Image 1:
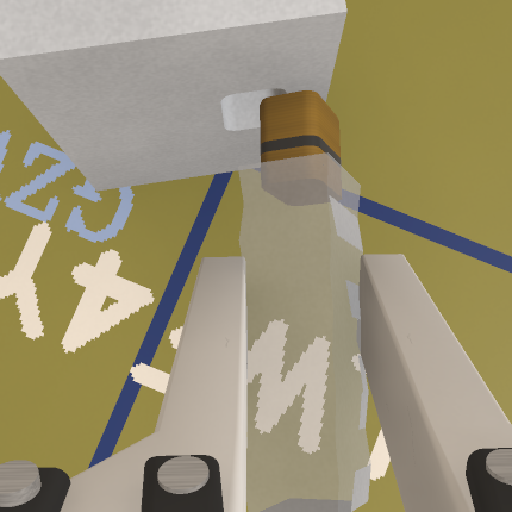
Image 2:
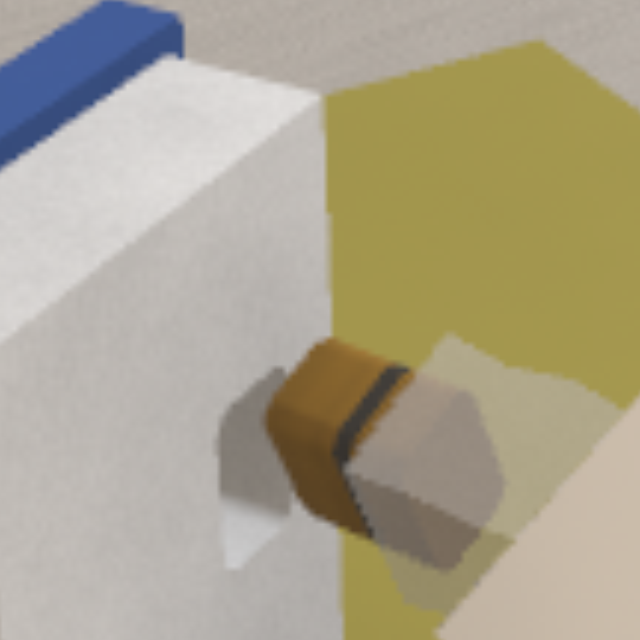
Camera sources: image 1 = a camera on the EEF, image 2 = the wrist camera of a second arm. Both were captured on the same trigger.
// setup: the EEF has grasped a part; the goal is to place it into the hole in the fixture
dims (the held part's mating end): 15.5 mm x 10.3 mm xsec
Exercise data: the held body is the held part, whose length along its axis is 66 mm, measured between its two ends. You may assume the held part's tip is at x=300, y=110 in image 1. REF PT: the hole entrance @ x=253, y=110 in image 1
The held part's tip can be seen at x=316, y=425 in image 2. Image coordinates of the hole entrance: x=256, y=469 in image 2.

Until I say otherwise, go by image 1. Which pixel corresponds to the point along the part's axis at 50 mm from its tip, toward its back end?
x=308, y=405

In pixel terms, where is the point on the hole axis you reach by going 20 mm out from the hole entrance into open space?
x=271, y=224

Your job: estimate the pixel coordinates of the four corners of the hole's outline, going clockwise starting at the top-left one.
x=220, y=96, x=287, y=86, x=283, y=123, x=224, y=132

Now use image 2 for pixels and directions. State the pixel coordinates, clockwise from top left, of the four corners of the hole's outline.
x=215, y=419, x=286, y=356, x=294, y=515, x=225, y=581

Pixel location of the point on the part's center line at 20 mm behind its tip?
x=508, y=504

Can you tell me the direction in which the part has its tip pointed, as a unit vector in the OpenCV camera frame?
[-0.81, -0.34, 0.48]

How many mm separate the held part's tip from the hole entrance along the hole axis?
1.0 mm

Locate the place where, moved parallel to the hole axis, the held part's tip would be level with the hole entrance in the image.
x=306, y=422

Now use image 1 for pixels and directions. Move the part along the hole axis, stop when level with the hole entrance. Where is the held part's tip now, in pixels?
x=299, y=104

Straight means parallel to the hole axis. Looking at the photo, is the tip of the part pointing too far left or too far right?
It's pointing too far right.

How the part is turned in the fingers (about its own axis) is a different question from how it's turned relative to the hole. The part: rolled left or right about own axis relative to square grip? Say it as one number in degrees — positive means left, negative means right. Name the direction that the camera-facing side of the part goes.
23

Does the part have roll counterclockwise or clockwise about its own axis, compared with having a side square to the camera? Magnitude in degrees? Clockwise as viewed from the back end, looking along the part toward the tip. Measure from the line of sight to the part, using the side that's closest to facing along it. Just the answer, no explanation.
Counterclockwise, 19 degrees

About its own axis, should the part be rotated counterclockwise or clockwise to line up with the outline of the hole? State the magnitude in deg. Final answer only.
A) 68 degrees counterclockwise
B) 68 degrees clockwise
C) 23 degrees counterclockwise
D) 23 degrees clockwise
D

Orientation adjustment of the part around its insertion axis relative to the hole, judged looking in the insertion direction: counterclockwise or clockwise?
clockwise

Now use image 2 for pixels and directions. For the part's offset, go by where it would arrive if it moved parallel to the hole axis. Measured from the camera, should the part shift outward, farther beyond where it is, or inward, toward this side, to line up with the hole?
Inward

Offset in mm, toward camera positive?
-6.2 mm
